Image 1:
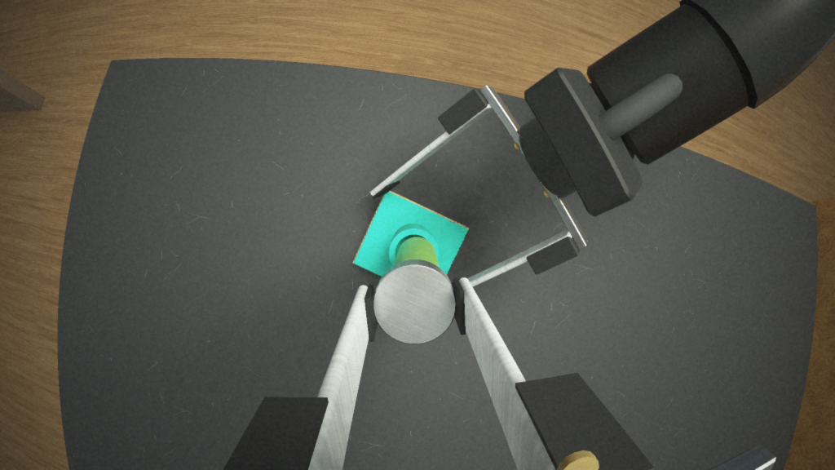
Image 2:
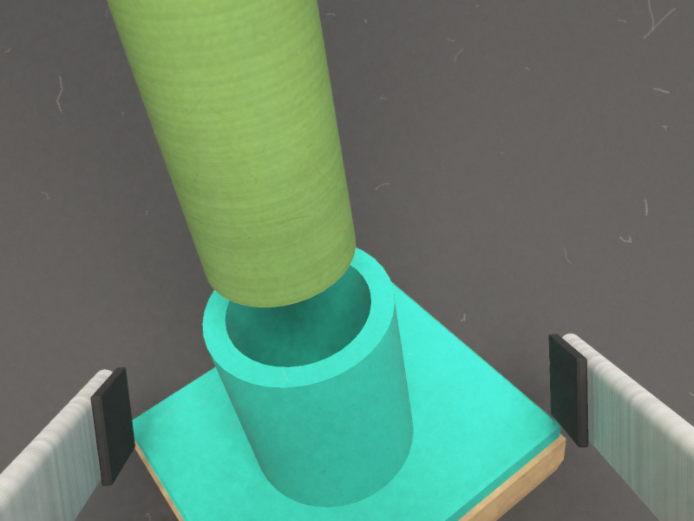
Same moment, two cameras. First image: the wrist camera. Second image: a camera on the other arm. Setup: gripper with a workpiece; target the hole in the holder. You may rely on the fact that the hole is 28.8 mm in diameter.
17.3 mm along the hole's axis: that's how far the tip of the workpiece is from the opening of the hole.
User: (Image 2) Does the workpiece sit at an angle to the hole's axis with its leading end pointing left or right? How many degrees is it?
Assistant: 1 deg left
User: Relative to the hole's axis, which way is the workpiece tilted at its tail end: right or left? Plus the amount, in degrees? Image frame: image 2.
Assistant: 1 deg right
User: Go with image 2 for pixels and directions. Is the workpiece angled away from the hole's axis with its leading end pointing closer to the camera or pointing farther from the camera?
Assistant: closer
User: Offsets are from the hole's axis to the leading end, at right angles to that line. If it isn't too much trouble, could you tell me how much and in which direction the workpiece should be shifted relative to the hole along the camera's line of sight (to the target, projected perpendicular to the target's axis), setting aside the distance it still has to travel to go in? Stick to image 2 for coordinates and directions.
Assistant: 2.0 mm away from the camera
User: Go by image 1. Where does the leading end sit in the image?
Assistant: [416, 255]
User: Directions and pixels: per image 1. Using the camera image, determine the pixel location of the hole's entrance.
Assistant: [413, 253]
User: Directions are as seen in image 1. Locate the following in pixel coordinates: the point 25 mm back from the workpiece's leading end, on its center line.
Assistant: [416, 262]
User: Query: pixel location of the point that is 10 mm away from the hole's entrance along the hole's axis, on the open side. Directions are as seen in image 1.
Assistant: [414, 255]
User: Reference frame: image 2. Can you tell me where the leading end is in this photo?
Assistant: [279, 250]
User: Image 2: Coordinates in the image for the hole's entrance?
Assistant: [297, 306]
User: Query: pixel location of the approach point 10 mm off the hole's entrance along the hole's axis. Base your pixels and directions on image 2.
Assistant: [287, 271]
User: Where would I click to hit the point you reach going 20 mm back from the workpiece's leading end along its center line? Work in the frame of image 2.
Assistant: [255, 158]
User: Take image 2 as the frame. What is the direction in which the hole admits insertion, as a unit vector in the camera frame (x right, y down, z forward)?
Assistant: [0.14, 0.70, 0.70]
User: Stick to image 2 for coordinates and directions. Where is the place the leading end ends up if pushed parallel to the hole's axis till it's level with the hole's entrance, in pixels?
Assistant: [298, 314]
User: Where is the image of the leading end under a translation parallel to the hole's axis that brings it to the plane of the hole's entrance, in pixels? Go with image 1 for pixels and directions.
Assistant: [416, 251]
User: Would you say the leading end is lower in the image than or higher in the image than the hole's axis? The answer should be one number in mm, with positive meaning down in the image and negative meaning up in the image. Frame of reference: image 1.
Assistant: -1.2
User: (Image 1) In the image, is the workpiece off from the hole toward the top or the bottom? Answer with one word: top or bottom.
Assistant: top
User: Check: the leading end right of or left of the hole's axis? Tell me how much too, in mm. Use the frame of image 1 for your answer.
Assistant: 1.7 mm right
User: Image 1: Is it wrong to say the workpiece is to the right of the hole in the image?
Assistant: No
